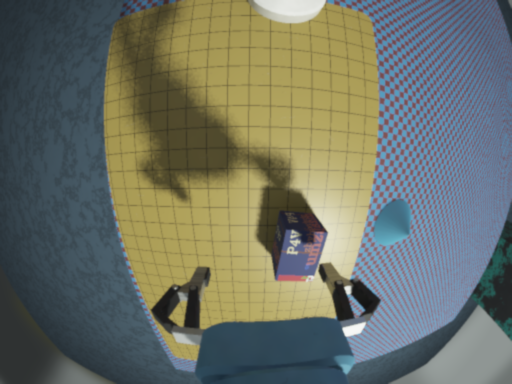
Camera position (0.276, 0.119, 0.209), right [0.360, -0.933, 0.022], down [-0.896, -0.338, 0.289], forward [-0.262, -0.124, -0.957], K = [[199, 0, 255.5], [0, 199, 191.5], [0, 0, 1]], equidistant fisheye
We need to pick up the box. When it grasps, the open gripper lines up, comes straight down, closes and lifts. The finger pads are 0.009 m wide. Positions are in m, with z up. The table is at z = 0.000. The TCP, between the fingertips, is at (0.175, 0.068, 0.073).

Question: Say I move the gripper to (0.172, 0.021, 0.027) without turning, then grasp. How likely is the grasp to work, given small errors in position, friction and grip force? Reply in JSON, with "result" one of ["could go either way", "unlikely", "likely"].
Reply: {"result": "likely"}
